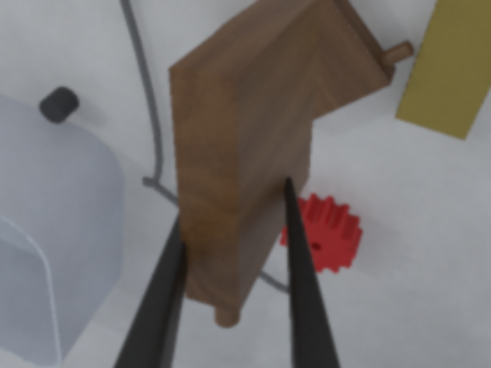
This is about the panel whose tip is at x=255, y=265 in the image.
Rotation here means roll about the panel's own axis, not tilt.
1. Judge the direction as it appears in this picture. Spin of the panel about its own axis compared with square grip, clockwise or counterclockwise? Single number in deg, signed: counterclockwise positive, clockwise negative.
-20
